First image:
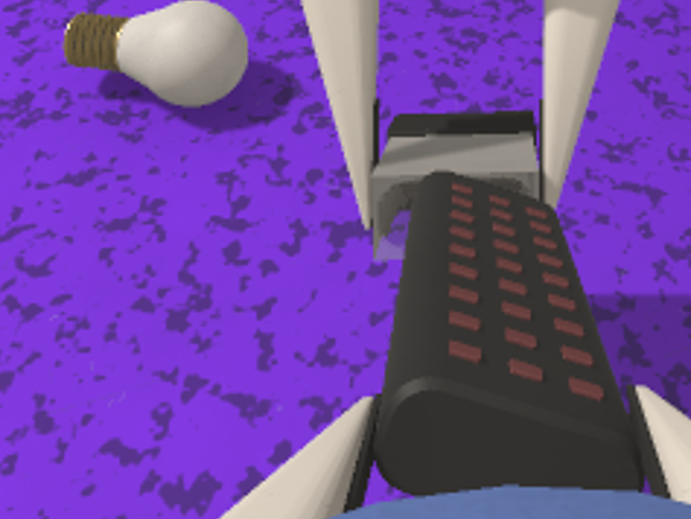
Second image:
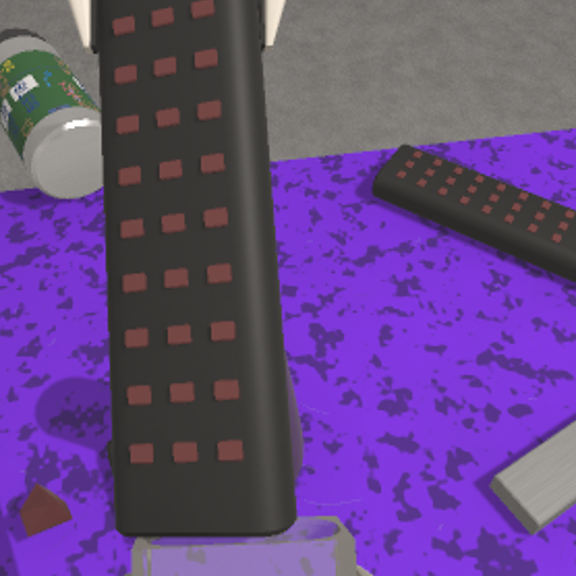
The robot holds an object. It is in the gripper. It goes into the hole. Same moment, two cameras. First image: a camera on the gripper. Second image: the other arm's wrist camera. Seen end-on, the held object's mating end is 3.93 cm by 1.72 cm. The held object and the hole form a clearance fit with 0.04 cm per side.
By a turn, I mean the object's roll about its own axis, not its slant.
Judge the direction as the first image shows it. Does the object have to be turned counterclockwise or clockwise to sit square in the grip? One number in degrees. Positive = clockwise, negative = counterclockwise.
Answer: -20.3
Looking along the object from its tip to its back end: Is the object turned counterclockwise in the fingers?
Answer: Yes
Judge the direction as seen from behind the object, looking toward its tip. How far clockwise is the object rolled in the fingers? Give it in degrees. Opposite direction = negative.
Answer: +20.3
